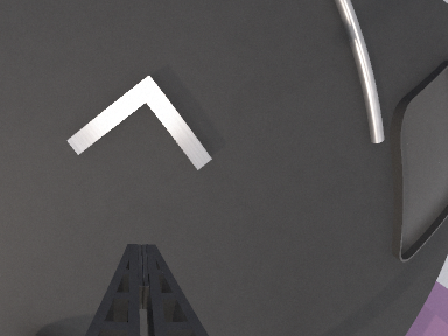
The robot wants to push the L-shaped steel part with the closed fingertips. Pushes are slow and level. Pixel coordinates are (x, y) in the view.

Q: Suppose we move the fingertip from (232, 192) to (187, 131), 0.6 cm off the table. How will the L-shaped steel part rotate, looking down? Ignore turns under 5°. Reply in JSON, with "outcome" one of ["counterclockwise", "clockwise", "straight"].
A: {"outcome": "counterclockwise"}
